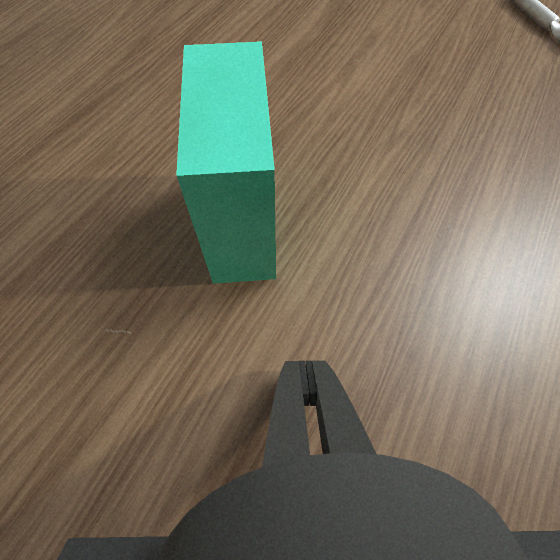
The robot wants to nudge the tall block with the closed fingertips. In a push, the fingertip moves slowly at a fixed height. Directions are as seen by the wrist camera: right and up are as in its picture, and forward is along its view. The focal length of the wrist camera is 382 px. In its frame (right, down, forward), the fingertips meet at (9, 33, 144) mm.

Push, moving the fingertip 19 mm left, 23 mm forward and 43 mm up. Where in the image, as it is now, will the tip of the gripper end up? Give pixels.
(257, 255)

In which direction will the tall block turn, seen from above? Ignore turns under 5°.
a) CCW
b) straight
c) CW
b

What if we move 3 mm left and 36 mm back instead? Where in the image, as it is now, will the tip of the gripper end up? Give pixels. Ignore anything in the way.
(301, 394)

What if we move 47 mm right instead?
(429, 366)

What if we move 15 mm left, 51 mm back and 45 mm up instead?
(257, 228)
